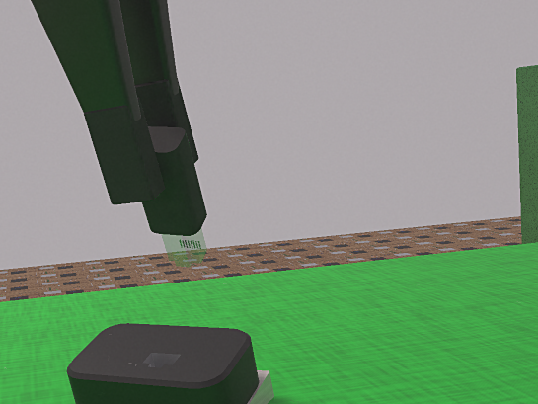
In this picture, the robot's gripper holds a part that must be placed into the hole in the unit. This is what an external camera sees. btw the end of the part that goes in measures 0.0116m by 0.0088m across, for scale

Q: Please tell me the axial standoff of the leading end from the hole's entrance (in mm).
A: 34.2
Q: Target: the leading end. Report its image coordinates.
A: (188, 255)
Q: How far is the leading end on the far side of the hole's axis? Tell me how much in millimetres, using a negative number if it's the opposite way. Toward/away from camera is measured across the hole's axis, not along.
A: +2.7
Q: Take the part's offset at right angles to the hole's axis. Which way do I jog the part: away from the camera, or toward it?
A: toward
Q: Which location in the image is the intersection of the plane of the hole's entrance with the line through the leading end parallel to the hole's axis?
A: (207, 343)
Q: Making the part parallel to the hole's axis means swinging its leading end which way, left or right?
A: left
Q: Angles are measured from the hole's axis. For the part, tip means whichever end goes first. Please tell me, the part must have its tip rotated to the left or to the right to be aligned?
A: To the left.
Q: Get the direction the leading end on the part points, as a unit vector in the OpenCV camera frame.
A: [0.18, 0.76, 0.62]
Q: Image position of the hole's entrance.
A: (161, 358)
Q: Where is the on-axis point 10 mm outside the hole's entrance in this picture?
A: (155, 333)
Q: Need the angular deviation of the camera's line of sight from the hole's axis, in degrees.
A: 61
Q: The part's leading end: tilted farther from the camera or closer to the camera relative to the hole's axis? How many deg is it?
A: 18° farther
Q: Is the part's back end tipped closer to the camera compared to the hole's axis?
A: yes
